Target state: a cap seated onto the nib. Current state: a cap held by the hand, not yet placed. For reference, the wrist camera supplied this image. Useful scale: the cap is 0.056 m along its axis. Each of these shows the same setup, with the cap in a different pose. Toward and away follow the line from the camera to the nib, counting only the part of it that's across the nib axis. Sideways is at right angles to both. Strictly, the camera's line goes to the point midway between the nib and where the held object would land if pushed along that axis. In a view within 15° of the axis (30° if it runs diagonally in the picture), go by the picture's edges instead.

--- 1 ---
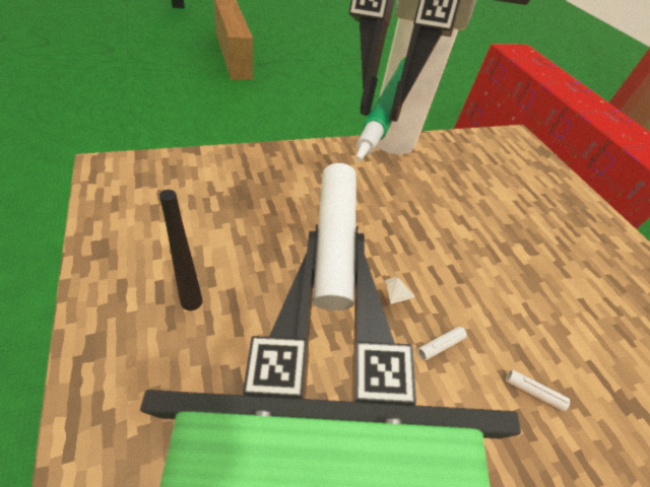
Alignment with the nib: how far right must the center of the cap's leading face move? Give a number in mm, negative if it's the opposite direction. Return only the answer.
4
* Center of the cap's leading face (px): [339, 174]
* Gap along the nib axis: 23 mm

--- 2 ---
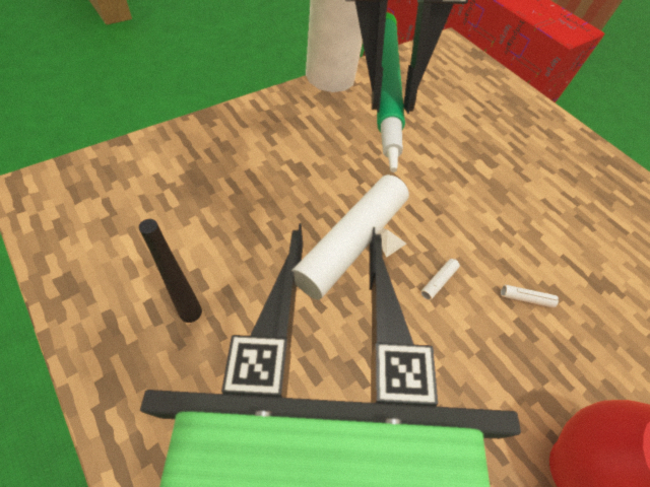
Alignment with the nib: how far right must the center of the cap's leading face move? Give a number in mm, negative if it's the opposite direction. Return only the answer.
0
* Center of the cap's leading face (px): [394, 189]
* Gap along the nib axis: 11 mm

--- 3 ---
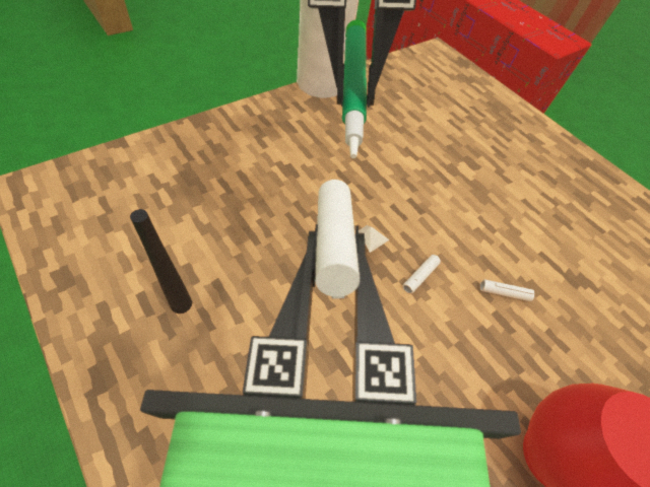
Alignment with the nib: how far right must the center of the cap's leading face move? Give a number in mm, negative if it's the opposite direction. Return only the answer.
8
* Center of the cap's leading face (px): [334, 193]
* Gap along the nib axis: 25 mm

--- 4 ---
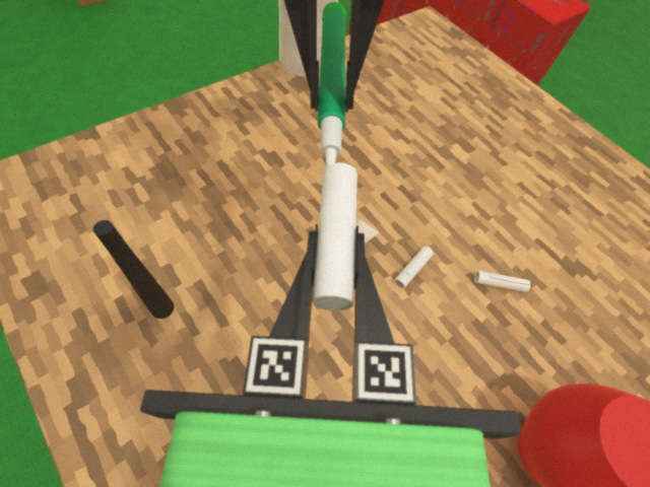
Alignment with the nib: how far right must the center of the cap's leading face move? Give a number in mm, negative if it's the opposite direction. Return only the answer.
-4
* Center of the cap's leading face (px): [340, 173]
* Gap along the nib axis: 2 mm

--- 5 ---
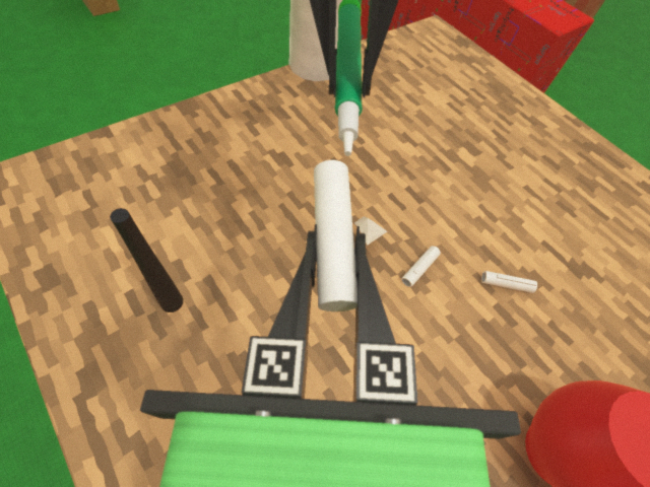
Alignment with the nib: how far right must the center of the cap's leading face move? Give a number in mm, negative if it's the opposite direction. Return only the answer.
7
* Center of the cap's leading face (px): [330, 170]
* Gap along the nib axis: 12 mm
